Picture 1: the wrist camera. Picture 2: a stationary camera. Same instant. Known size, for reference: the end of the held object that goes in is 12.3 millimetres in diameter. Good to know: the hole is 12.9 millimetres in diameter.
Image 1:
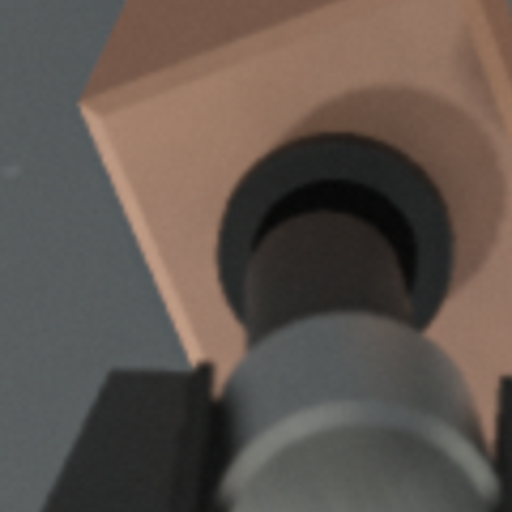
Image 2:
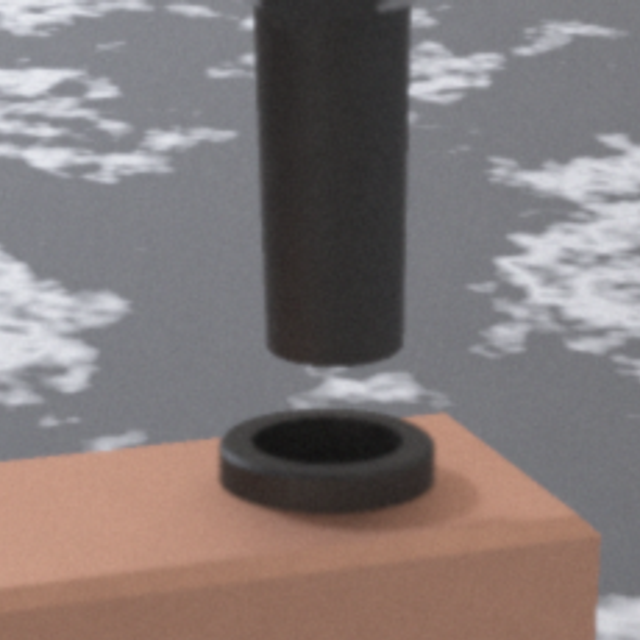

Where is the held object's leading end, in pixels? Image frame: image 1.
(323, 286)

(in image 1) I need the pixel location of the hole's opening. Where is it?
(334, 260)

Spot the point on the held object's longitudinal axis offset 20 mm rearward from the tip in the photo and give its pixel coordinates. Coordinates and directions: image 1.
(336, 384)

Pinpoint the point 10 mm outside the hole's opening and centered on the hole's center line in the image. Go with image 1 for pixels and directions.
(331, 302)

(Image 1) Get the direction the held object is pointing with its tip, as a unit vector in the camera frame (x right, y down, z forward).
[0.00, -0.39, 0.92]

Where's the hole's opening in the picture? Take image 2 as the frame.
(327, 440)

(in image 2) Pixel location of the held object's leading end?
(334, 342)

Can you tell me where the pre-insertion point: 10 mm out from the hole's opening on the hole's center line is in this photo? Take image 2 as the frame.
(327, 325)

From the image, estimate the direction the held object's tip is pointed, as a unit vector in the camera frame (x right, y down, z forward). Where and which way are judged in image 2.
[0.00, 0.89, 0.46]

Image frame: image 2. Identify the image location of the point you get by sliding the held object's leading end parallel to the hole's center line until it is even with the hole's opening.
(334, 437)

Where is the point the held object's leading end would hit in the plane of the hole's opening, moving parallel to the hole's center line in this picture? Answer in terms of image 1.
(326, 252)

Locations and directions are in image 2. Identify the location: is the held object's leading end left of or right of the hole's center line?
Right

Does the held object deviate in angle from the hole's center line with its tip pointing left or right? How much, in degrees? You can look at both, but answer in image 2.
1 deg right

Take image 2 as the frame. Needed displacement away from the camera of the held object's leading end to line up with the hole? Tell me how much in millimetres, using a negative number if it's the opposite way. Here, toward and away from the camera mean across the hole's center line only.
-0.6

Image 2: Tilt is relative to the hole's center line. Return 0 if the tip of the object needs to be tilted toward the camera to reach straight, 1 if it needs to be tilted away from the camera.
0

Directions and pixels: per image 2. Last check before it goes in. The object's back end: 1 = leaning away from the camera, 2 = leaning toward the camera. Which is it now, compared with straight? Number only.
2
